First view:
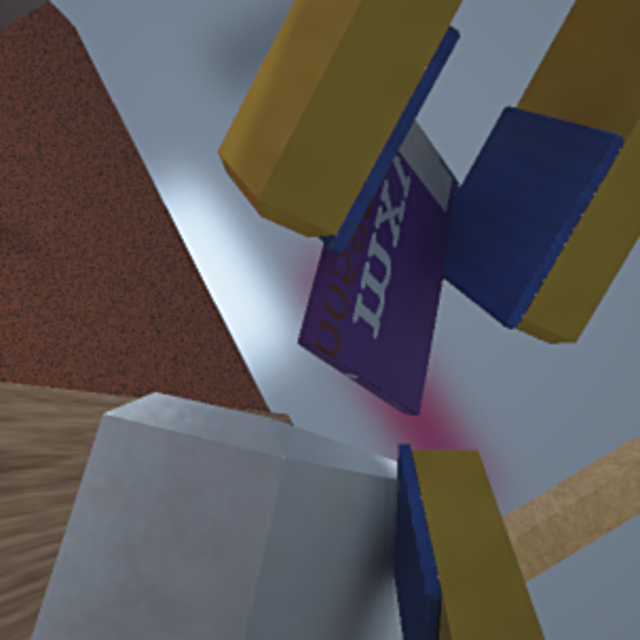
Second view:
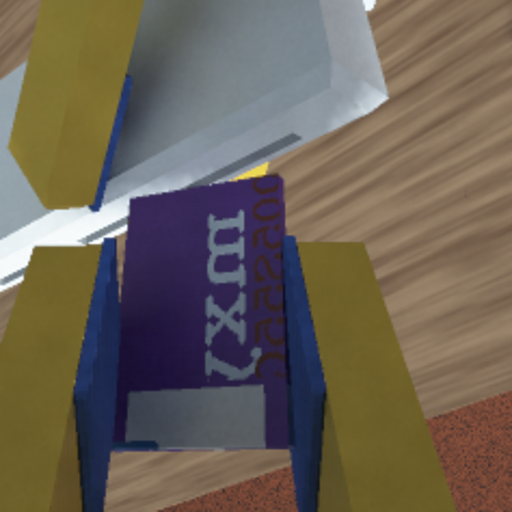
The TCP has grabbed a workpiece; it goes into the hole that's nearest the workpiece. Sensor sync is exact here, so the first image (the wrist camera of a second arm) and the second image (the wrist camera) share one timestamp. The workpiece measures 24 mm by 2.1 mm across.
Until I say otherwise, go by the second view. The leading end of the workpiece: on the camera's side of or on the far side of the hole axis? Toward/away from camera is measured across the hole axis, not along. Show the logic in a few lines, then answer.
The second view: leading end at (203, 188), hole at (237, 165)
The first view: leading end at (364, 384), hole at (281, 428)
Let g be the gap along the axis, d the offset away from the second view's camera, and s the offset to the right in the second view
s ≈ -5.3 mm
In the second view it looks 2.8 mm out along the axis: 0.89 g + 0.46 d + 0.01 s = 2.8
In the first view it looks 6.2 mm out along the axis: 1.0 g - 0.02 d + 0.01 s = 6.2
Solving: g = 6.1 mm, d = -5.7 mm
Answer: camera's side
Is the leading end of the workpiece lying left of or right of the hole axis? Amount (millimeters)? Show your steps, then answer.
Leading end at (203, 188), hole at (237, 165)
Gap along the axis ≈ 6.2 mm
Pushed straight in, it lands at (202, 150)
Its miss has a component of 34.1 px left
Scale that way ≈ 6.46 px/mm
Offset = 34.1 / 6.46 = 5.3 mm
Answer: 5.3 mm left
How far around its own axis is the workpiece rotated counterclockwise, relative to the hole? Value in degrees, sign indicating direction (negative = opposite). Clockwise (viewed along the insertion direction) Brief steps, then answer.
Across its leading end, its midline runs from (133, 200) to (280, 175)
Matched to the hole, that would run from (148, 207) to (267, 166)
So it's rolled about 17° clockwise
Answer: -17
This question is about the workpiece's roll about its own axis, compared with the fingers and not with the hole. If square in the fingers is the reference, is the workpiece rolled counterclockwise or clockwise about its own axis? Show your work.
Across its leading end, its midline runs from (133, 200) to (280, 175)
Square in the fingers, that would run from (121, 186) to (286, 190)
So it's rolled about 27° counterclockwise
Answer: counterclockwise
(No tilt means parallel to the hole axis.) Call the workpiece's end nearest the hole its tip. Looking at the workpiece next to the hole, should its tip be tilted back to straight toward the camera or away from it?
Its tip should be tilted back away from the camera.
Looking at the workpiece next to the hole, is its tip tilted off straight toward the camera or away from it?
Its tip is tilted off toward the camera.
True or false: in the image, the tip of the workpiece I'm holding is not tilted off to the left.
True
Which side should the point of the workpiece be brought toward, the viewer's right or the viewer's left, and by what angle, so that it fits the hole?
The viewer's left, 5°
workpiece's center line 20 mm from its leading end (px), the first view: (400, 217)
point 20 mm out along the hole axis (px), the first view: (322, 250)
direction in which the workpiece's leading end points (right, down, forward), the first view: [-0.24, 0.87, -0.44]
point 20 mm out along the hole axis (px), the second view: (248, 296)
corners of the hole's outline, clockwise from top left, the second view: (177, 190), (292, 132), (303, 138), (188, 194)
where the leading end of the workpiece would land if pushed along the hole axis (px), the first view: (352, 445)
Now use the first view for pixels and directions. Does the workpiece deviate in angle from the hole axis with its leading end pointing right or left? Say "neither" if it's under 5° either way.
neither
